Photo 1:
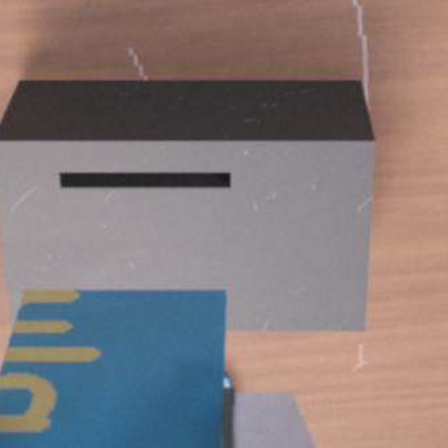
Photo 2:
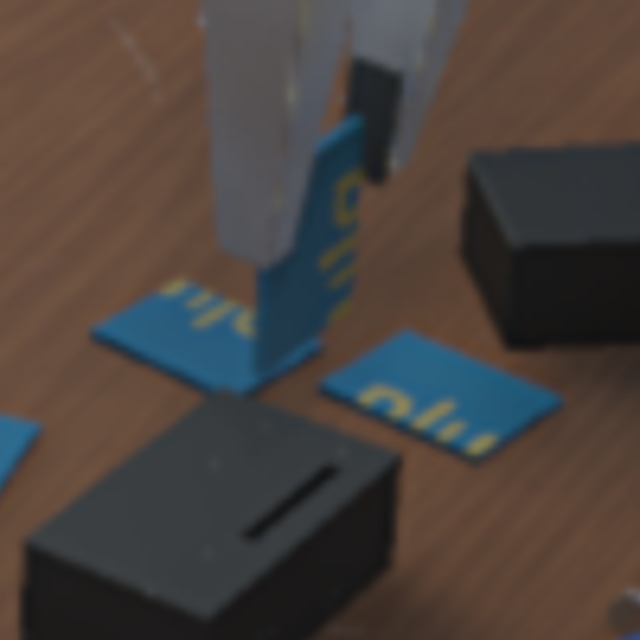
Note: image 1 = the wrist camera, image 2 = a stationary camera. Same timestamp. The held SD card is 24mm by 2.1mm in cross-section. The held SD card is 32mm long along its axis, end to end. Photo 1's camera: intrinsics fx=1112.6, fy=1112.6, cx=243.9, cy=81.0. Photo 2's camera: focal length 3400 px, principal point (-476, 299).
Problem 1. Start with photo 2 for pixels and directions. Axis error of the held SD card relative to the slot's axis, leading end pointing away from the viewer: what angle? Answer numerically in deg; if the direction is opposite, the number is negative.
0
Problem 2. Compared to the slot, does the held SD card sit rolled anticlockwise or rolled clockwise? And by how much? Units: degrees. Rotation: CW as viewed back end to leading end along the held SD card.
0°
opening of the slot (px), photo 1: (145, 180)
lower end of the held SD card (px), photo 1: (126, 296)
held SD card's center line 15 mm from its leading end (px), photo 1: (112, 378)
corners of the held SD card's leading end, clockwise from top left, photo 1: (25, 288), (226, 288), (226, 303), (26, 303)
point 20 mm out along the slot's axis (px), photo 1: (132, 257)
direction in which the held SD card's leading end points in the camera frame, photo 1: [0.00, -0.41, 0.91]
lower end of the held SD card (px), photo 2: (302, 341)
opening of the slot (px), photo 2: (291, 502)
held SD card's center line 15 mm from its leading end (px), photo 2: (307, 252)
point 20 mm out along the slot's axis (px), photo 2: (298, 389)
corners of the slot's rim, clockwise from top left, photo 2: (240, 536), (327, 463), (342, 469), (254, 542)
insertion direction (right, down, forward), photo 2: [0.06, 0.86, 0.51]
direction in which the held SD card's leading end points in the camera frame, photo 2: [0.06, 0.86, 0.51]
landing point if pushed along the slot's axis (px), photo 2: (291, 502)
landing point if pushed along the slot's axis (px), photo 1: (145, 180)
